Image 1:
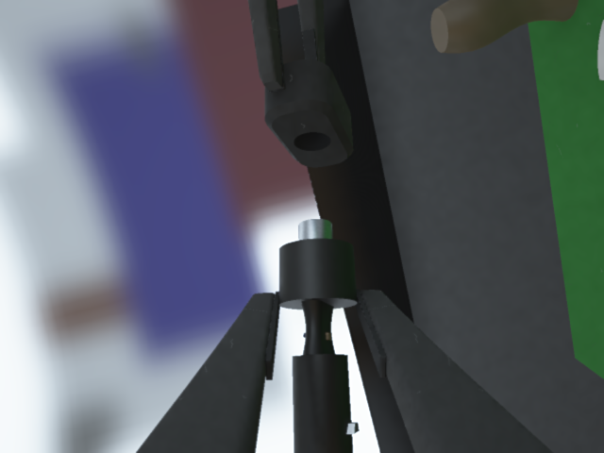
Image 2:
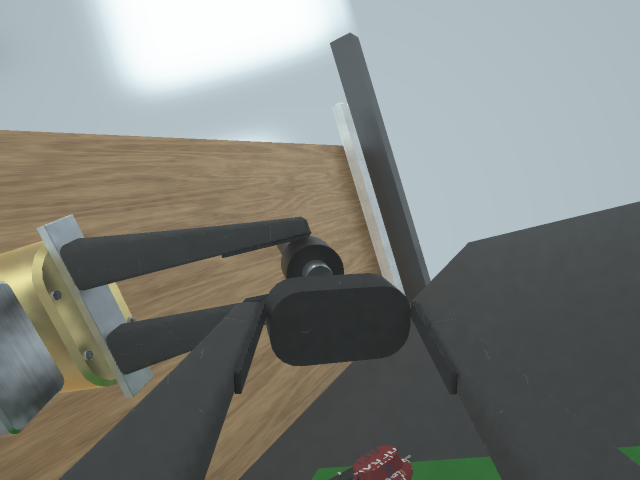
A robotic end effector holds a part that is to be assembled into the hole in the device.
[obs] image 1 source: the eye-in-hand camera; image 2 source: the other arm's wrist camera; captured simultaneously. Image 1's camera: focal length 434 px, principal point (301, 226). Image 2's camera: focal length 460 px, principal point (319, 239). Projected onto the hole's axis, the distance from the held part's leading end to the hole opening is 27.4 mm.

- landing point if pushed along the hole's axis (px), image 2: (338, 303)
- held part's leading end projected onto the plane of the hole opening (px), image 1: (312, 146)
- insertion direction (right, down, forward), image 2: [0.21, 0.20, -0.96]
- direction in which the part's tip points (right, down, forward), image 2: [0.21, 0.20, -0.96]
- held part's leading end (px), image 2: (320, 279)
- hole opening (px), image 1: (312, 142)
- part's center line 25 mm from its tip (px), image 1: (318, 304)
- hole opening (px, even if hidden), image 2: (329, 307)
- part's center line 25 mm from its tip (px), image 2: (307, 262)
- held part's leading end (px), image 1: (315, 224)
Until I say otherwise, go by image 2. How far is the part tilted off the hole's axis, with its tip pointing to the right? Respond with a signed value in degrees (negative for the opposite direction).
0
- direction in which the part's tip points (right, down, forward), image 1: [-0.02, -0.95, 0.32]
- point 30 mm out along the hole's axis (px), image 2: (310, 280)
